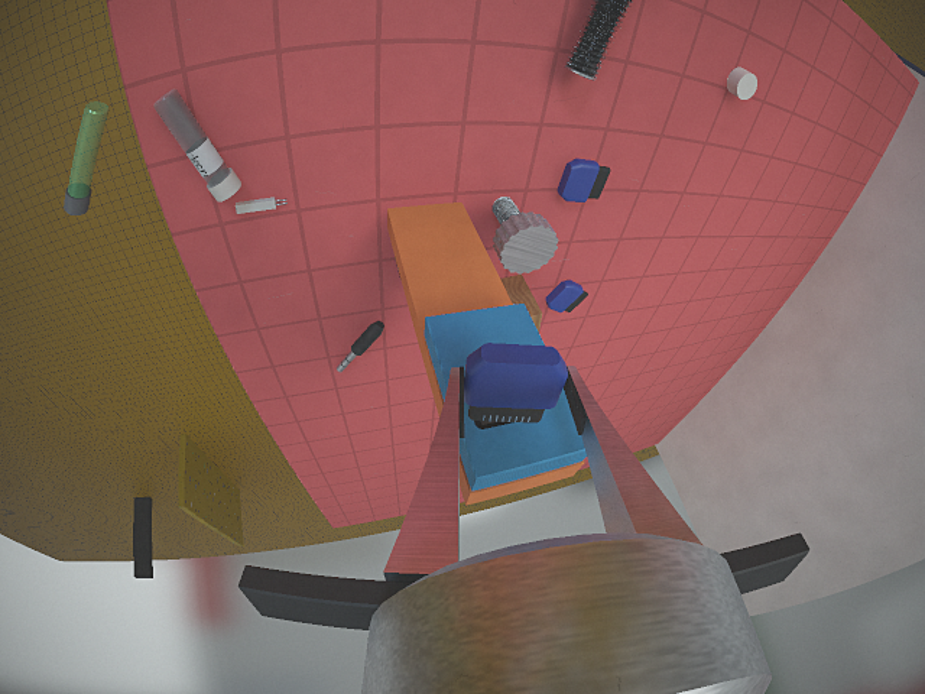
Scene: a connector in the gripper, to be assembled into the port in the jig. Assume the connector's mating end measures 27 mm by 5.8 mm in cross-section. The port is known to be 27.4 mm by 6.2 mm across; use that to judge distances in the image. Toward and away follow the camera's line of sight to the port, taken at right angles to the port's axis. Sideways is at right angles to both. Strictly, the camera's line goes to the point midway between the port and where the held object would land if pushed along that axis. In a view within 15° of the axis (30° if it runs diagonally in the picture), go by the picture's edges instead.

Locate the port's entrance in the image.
(508, 416)
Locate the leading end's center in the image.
(505, 415)
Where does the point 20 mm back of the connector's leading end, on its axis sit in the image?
(514, 381)
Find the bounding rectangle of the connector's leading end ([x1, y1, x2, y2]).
[468, 407, 541, 423]
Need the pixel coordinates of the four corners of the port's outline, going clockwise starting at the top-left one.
(472, 416), (537, 402), (543, 415), (477, 430)
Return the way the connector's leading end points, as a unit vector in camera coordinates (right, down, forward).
[-0.07, 0.68, 0.73]
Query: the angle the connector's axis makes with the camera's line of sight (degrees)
35
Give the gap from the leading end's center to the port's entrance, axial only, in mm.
7
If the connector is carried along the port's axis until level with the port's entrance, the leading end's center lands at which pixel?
(501, 424)
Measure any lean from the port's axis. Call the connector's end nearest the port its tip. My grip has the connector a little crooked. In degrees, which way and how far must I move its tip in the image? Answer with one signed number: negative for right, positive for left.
4°
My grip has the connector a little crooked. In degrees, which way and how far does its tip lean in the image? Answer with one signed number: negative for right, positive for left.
-4°
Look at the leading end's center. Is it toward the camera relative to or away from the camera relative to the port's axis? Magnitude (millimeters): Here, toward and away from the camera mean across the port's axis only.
4 mm toward
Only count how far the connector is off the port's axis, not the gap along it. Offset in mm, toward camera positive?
4 mm
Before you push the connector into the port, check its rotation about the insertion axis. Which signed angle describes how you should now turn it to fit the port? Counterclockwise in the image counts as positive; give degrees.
+17°
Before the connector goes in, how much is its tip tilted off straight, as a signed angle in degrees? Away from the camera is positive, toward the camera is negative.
-4°
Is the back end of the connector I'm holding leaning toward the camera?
No.
